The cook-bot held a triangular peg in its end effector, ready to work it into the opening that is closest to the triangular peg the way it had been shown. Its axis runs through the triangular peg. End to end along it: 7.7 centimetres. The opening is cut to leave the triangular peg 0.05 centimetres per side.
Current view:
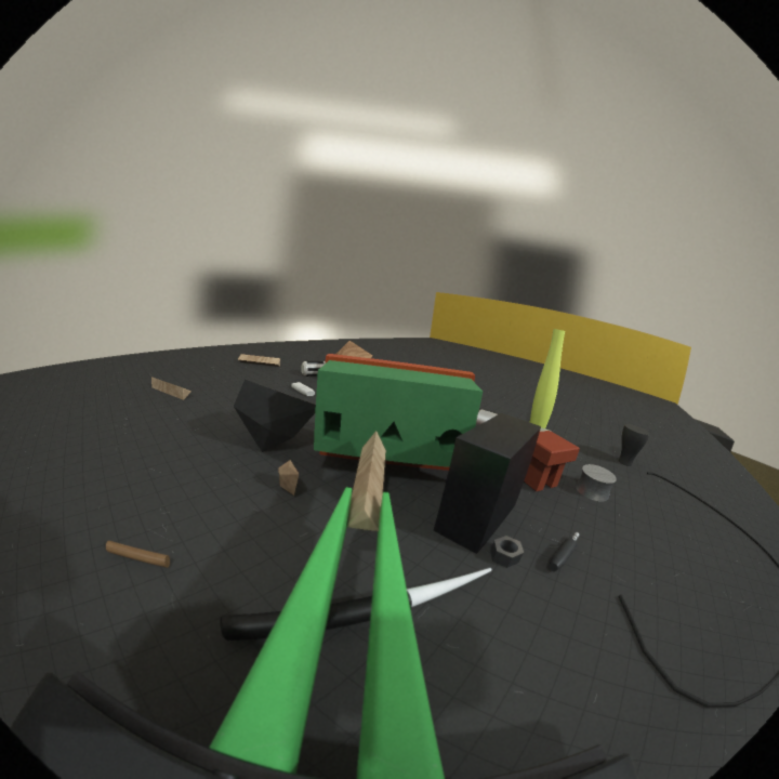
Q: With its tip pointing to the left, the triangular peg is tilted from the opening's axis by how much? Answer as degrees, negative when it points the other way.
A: 0
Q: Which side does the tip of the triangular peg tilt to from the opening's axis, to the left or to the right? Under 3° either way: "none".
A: none
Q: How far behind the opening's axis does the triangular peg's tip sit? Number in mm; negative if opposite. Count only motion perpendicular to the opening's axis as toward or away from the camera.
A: 3.8
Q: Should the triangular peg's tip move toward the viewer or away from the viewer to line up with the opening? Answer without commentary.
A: toward
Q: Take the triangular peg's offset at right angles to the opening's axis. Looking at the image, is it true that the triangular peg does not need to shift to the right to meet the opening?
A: No
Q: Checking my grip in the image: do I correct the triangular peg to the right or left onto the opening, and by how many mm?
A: Right, 10.3 mm
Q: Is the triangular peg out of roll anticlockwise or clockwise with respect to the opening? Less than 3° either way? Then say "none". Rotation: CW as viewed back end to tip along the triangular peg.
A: none
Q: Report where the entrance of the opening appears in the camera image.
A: (392, 434)
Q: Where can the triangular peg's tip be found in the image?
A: (374, 442)
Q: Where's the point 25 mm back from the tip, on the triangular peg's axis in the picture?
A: (371, 461)
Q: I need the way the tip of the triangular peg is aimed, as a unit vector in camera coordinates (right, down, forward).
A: [0.03, -0.28, 0.96]
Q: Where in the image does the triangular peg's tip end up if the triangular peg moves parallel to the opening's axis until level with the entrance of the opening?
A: (375, 438)
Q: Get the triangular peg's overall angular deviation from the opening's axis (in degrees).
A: 0
